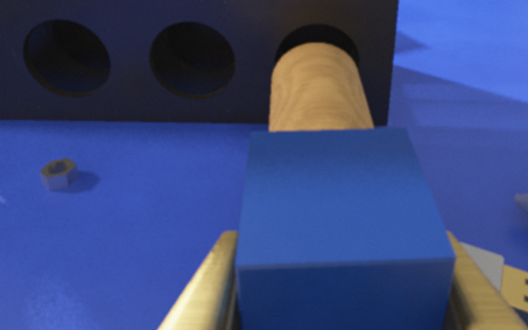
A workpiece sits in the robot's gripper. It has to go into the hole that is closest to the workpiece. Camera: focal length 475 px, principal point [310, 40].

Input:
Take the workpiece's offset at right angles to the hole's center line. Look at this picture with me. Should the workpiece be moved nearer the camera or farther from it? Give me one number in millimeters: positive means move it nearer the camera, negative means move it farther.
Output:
+2.0 mm
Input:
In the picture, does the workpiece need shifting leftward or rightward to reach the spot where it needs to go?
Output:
It needs shifting rightward.
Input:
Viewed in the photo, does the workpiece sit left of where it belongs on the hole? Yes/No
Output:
Yes
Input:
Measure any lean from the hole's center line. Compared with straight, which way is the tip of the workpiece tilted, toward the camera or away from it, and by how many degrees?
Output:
Toward the camera, 3°
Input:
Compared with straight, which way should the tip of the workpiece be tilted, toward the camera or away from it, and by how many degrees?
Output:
Away from the camera, 3°
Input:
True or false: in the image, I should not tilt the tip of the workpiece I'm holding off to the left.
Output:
True
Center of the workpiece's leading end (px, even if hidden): [315, 79]
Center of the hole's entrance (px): [317, 64]
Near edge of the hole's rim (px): [316, 23]
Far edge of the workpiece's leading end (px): [316, 111]
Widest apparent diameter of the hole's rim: 86 px
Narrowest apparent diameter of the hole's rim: 77 px
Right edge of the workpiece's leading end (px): [352, 77]
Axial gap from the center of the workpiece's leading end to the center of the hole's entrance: 9.1 mm
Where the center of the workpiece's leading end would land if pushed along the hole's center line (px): [314, 68]
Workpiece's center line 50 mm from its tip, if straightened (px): [317, 165]
